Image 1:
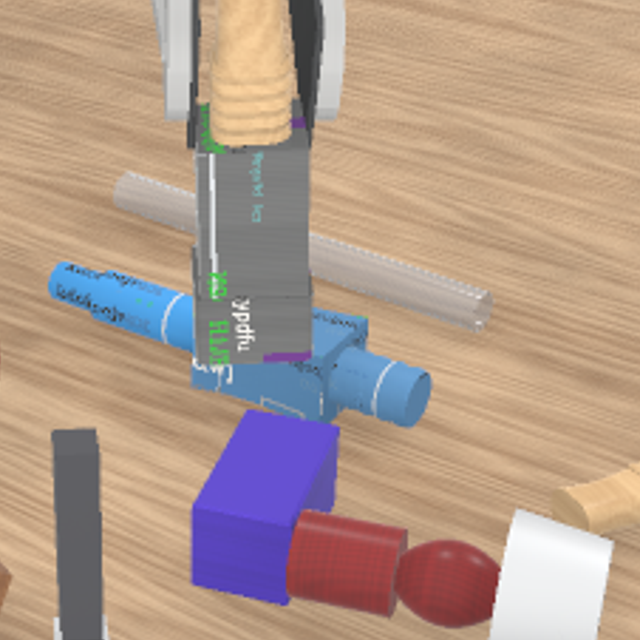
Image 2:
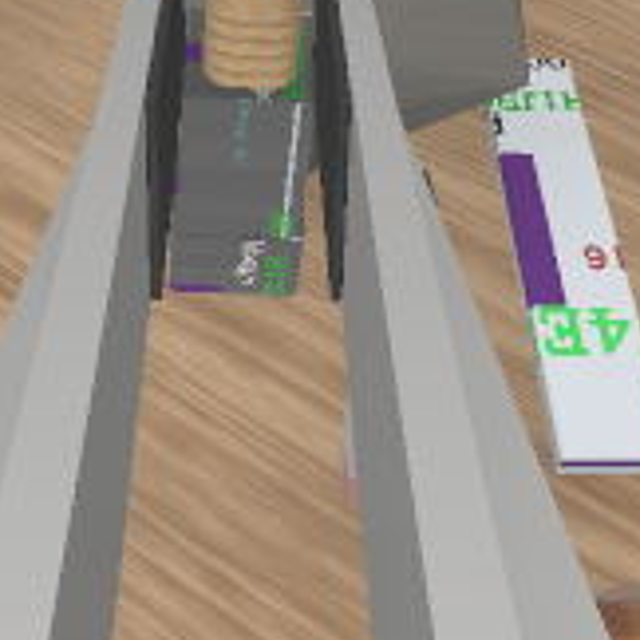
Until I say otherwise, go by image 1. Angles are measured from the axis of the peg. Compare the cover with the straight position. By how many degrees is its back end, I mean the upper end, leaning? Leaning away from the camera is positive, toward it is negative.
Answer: -1.7°
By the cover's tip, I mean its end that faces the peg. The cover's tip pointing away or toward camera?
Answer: away
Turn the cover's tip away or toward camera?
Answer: toward
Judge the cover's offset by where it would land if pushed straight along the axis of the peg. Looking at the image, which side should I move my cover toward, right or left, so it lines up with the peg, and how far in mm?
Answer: Left, 24 mm
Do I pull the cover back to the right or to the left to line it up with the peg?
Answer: left
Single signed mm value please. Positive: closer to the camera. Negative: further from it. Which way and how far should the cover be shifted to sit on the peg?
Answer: 17
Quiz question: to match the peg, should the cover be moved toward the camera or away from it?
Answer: Toward it
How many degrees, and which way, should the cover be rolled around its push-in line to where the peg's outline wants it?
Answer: 5.7° counterclockwise.
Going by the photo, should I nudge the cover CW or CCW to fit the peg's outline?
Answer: Nudge it 5.7° CCW.
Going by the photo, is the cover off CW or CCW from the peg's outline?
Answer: It's off 5.7° CW.
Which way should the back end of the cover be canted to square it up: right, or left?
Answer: It should be canted right.
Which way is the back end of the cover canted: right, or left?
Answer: It's canted left.
